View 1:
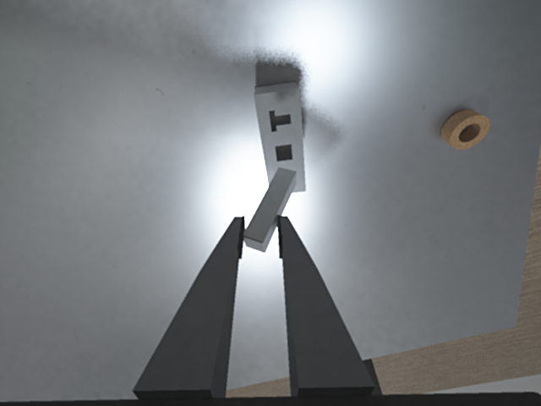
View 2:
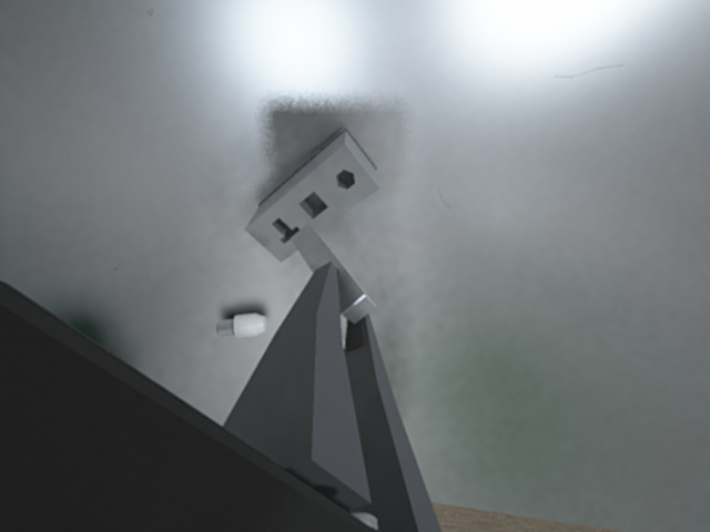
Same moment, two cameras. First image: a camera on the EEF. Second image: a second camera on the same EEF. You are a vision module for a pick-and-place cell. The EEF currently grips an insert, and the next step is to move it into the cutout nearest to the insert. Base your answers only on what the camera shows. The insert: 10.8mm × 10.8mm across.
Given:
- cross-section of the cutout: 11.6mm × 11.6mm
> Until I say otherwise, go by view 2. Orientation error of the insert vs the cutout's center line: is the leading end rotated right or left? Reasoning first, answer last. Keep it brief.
Leading end at x=305, y=236
30 mm back along its center line: x=336, y=278
If it were straight, that would be at x=295, y=274
The difference has a component of 40.5 px right
At about 2.63 px/mm, that's 40.5 / 2.63 = 15.4 mm
Its rear end leans asin(15.4 / 30) = 31° that way, so its leading end points left
=> left
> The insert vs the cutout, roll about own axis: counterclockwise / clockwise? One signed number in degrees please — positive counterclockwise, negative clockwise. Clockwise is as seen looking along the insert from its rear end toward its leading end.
-8
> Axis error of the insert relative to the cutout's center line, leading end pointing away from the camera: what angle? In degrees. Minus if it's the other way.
0
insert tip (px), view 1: x=287, y=175
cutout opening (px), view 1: x=284, y=153
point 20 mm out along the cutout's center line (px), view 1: x=285, y=164
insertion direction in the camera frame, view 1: [-0.02, -0.54, 0.84]
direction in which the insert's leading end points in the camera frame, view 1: [0.38, -0.75, 0.55]
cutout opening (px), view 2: x=313, y=205
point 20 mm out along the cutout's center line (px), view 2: x=309, y=221
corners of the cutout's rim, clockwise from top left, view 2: x=298, y=204, x=314, y=191, x=328, y=207, x=312, y=219
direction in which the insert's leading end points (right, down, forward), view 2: [-0.50, -0.60, 0.63]
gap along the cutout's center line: 36.1 mm
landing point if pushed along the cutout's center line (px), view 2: x=313, y=205
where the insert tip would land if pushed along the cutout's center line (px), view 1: x=284, y=153
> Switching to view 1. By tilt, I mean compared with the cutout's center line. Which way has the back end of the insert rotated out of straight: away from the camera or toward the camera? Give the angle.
Away from the camera, 17°
